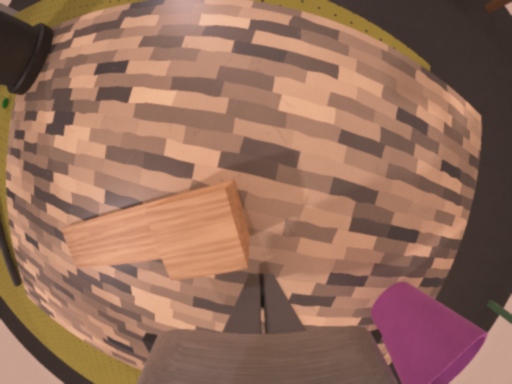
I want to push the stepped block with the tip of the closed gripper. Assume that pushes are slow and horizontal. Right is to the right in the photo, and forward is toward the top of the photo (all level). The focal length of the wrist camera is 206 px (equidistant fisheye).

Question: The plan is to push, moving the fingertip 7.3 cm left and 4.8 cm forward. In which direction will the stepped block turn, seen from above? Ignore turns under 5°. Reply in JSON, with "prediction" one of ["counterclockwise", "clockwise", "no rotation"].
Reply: {"prediction": "counterclockwise"}

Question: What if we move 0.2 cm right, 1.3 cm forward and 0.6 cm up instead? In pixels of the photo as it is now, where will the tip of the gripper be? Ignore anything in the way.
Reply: (264, 267)
